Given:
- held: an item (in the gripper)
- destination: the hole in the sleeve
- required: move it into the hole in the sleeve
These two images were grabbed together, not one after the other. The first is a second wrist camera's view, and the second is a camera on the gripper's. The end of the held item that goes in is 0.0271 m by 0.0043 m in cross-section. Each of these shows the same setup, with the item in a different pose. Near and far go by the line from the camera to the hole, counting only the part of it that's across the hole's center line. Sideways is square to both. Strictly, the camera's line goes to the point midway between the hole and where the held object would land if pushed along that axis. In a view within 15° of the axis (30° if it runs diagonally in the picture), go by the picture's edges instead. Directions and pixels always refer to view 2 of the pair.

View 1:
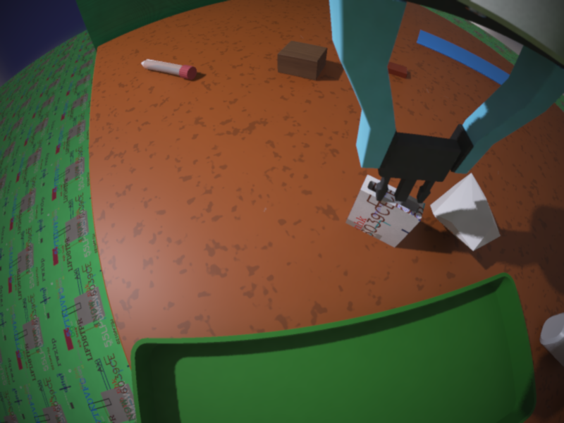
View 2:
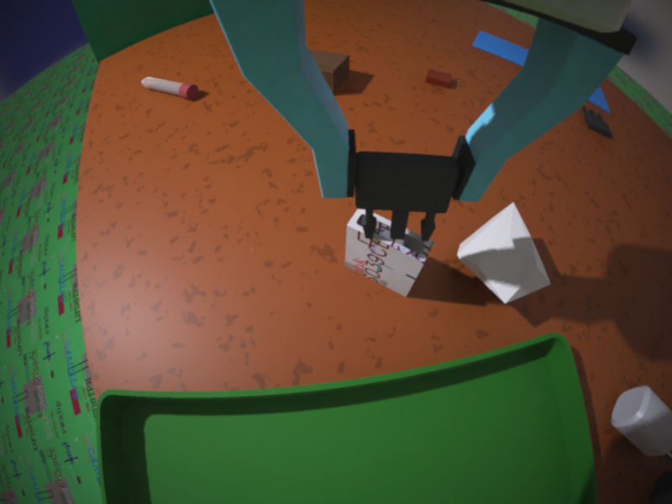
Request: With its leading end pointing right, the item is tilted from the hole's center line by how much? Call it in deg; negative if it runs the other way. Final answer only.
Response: +5

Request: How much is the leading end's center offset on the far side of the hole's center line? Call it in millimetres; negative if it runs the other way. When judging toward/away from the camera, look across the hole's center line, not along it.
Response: -1

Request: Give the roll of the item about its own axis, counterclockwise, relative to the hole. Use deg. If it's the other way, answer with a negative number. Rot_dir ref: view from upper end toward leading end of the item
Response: +24
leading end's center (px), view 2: (397, 235)
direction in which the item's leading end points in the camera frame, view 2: [0.07, 0.53, 0.85]

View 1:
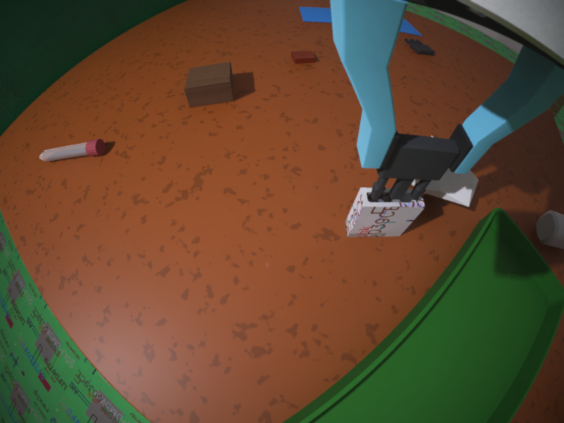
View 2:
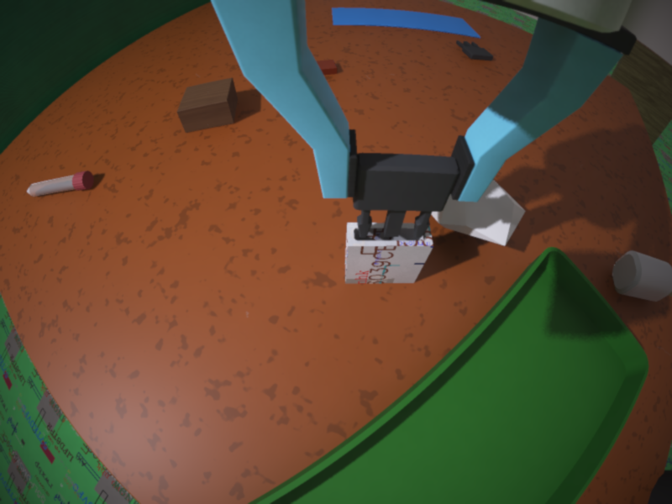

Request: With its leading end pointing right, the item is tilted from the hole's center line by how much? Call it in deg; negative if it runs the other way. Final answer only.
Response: 0

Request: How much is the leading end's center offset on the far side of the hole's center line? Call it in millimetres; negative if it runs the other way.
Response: 0

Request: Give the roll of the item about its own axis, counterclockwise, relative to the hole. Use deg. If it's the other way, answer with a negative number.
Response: 0
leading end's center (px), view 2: (390, 232)
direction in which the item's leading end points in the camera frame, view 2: [0.00, 0.49, 0.87]

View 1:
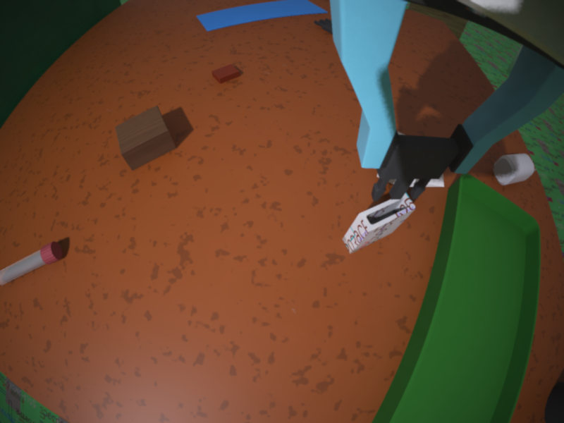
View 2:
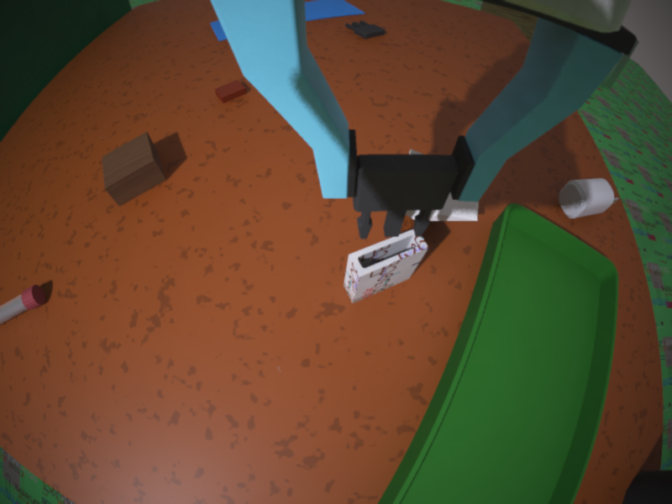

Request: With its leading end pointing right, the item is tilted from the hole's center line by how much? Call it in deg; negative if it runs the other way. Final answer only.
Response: +3

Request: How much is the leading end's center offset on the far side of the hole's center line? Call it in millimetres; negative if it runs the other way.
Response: +1

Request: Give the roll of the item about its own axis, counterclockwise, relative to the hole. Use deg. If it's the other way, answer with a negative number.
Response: -21
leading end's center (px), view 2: (390, 232)
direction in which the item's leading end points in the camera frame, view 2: [0.00, 0.49, 0.87]
